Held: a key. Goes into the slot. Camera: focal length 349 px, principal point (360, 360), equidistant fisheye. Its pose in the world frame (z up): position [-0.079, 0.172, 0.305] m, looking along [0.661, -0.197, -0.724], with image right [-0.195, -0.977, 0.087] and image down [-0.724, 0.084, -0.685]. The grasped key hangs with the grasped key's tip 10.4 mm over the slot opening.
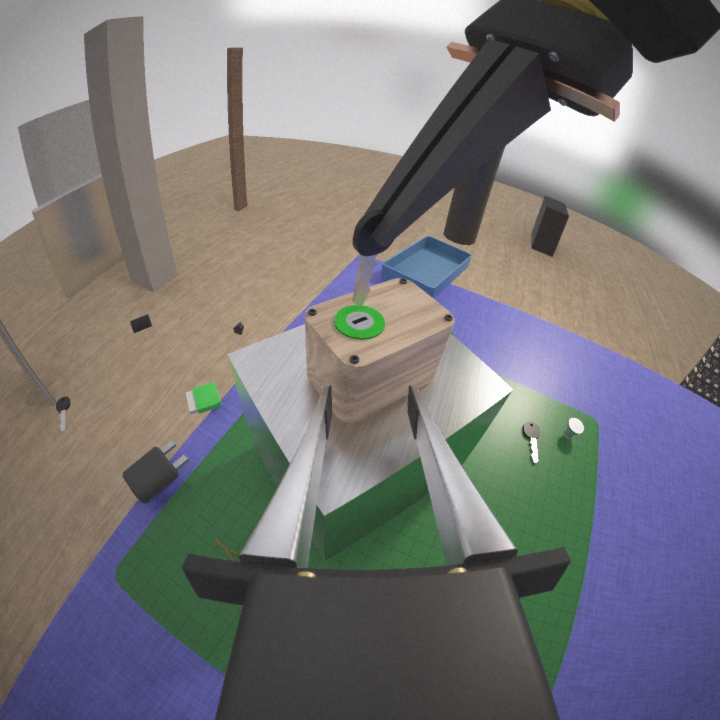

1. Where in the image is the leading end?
(359, 304)
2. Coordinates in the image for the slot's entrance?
(359, 320)
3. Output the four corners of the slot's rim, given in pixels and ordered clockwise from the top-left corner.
(351, 321), (365, 316), (368, 319), (354, 324)
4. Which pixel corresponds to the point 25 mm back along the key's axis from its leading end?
(368, 264)
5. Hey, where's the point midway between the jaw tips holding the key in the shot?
(370, 236)
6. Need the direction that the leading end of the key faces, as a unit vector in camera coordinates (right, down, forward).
[-0.17, 0.63, 0.76]
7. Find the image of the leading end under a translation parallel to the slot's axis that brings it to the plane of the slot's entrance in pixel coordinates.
(357, 319)
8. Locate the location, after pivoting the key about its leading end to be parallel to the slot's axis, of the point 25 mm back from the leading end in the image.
(363, 261)
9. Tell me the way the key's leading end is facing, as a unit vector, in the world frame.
[0.08, 0.07, -0.99]
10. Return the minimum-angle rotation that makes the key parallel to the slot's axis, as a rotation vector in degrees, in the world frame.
[-4, 5, 0]
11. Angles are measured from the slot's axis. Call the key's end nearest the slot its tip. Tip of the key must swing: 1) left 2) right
2
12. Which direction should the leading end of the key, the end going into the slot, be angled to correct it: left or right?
right
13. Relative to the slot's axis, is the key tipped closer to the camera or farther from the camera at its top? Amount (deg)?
4° closer
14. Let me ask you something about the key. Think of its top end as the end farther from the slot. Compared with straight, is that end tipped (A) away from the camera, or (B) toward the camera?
B
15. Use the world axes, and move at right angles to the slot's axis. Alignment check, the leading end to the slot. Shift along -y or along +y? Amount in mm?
1 mm -y
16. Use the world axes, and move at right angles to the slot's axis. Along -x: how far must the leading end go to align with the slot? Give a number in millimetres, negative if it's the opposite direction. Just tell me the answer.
0
